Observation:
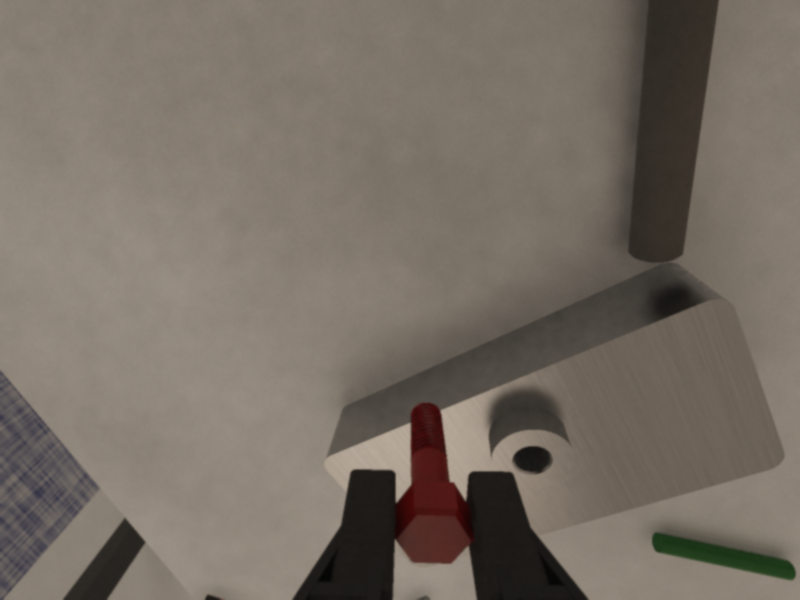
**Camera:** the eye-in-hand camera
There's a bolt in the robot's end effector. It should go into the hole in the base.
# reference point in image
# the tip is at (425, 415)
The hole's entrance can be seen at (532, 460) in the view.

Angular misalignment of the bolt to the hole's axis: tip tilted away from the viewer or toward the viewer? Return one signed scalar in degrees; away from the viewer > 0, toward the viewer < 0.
5.2

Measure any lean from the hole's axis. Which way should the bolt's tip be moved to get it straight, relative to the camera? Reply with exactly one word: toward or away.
toward

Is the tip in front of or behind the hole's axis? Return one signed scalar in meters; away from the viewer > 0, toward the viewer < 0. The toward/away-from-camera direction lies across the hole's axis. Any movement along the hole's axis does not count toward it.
-0.020

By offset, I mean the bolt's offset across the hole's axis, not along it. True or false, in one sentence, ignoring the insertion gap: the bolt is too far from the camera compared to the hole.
False, it is not too far from the camera.

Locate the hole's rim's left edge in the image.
(514, 461)

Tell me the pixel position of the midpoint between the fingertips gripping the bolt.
(430, 495)

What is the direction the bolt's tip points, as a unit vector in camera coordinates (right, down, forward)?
[0.01, -0.34, 0.94]

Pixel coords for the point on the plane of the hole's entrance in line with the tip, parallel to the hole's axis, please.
(426, 406)
